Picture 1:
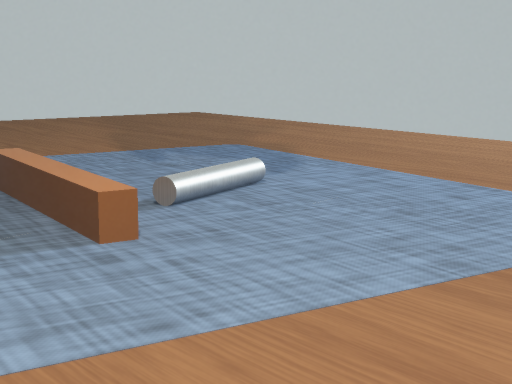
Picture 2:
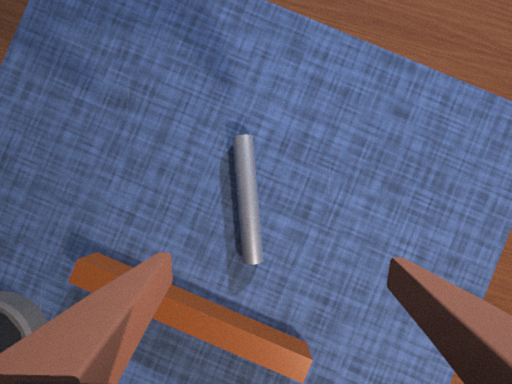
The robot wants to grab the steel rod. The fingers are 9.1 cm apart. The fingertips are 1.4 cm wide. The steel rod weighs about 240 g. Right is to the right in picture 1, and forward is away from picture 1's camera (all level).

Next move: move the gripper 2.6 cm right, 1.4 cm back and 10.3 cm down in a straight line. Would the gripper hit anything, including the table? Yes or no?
No
